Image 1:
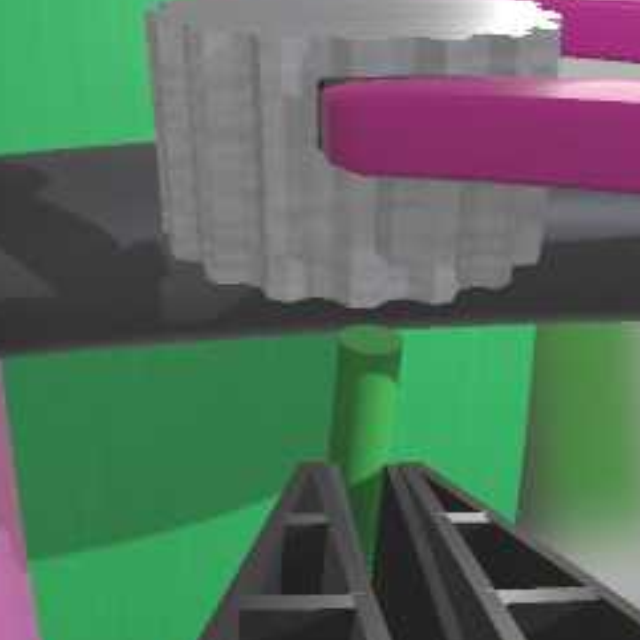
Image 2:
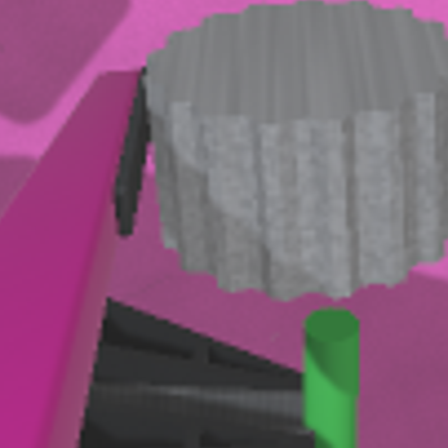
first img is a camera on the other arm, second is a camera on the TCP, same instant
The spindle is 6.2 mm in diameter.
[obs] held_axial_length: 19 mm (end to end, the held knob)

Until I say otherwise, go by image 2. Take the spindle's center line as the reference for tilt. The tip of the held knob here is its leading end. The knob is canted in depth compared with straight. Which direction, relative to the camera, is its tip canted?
Toward the camera
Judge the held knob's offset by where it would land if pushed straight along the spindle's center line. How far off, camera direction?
3.0 mm too far from the camera.
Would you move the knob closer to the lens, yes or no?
Yes
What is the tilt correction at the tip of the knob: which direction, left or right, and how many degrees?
Left, 3°
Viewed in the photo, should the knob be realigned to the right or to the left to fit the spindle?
Right
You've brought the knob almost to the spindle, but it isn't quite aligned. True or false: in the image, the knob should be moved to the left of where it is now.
False
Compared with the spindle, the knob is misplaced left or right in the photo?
Left
